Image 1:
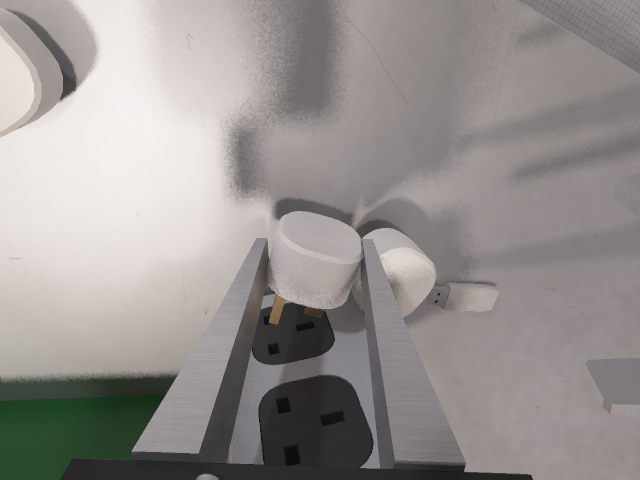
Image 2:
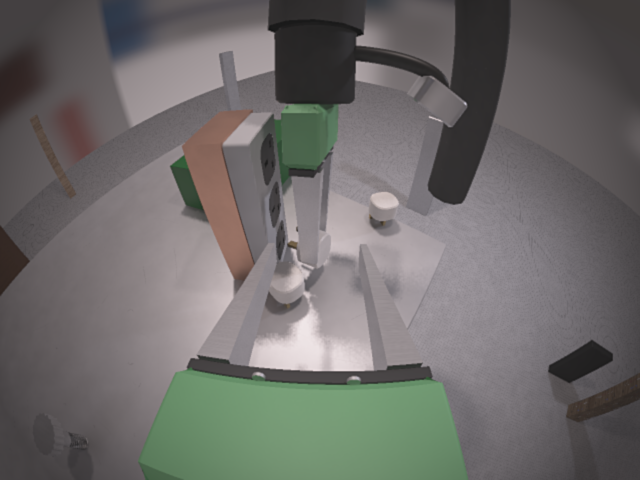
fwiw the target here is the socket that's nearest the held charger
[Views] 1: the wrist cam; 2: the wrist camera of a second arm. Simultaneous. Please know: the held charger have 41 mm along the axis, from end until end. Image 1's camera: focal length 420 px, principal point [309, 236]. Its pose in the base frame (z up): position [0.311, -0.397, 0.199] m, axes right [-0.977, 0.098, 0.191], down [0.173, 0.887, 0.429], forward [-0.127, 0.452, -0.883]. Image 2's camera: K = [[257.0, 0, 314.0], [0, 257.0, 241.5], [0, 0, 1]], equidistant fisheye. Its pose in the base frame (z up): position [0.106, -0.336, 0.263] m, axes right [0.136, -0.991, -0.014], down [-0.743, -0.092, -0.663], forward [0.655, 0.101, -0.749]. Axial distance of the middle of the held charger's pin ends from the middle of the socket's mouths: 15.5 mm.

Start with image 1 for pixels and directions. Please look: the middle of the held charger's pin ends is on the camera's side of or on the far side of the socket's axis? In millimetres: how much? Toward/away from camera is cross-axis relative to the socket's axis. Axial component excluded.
camera's side, 6.4 mm
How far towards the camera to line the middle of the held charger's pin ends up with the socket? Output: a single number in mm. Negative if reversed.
-6.4
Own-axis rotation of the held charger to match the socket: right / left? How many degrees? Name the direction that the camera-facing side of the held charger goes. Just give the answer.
right, 14°
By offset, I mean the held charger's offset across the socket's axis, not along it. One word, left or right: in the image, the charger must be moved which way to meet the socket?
left
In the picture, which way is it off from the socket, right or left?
right
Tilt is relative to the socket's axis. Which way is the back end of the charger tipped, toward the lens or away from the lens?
Toward the lens
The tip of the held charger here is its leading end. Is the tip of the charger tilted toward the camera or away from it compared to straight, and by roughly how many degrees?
Away from the camera, 3°
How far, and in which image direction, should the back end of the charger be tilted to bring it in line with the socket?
21° to the left
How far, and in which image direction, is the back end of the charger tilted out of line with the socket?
21° to the right
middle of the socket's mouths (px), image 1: [290, 329]
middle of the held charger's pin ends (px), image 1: [296, 310]
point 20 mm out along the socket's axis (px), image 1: [285, 295]
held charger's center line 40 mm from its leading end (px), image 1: [321, 235]
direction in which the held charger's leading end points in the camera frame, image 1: [-0.27, 0.86, 0.44]
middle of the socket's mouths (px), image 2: [280, 240]
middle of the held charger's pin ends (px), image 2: [292, 240]
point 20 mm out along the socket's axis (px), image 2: [297, 241]
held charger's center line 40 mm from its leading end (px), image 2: [323, 251]
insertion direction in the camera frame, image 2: [-0.99, -0.09, 0.10]
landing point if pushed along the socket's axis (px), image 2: [279, 238]
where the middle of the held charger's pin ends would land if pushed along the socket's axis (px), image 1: [300, 336]
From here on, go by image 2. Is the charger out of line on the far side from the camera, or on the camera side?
On the camera side, 7.5 mm.
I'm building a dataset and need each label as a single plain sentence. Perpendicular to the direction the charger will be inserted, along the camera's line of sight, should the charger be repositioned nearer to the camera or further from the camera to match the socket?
It should be repositioned further from the camera.
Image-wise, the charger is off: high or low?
High
